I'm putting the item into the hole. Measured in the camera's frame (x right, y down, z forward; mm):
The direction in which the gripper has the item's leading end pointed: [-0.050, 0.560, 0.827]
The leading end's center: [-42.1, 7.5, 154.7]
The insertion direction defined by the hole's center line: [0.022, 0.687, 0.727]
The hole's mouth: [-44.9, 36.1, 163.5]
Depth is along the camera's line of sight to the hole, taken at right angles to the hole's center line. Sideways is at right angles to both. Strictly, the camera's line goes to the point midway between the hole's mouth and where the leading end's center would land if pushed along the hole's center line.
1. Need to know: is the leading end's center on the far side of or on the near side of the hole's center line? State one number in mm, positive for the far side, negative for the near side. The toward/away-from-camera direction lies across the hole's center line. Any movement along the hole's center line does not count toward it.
12
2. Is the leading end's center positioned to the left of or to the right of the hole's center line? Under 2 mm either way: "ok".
Right
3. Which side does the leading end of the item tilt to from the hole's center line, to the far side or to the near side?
Far side
